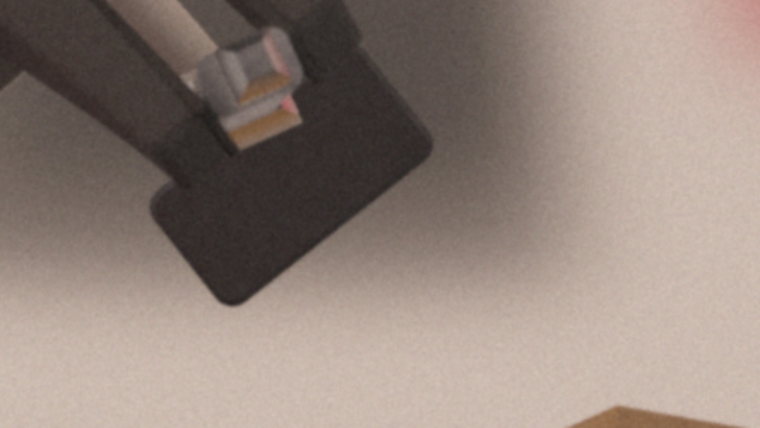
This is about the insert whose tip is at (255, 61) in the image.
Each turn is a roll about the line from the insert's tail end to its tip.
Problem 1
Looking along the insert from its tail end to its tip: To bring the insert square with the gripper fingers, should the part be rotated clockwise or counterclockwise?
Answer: Clockwise
